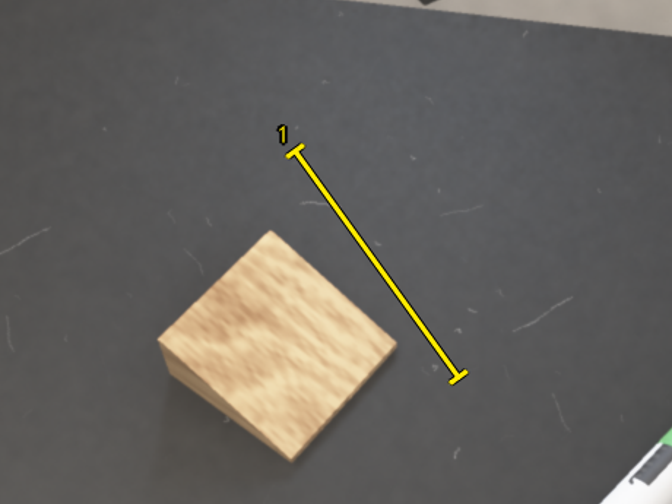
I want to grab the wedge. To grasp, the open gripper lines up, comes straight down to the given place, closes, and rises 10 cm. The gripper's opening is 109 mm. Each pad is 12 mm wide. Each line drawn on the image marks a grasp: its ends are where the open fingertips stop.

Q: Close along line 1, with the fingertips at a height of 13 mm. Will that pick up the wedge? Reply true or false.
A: false
